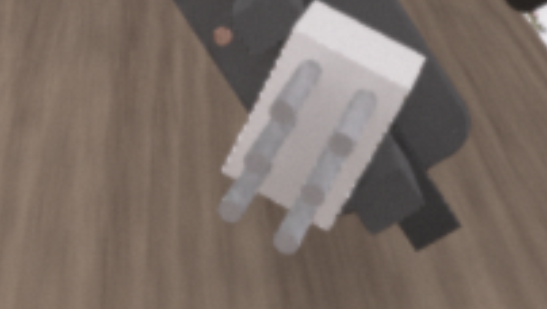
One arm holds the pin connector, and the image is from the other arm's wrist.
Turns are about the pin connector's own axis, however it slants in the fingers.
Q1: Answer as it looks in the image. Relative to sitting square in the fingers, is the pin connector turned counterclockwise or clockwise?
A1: counterclockwise
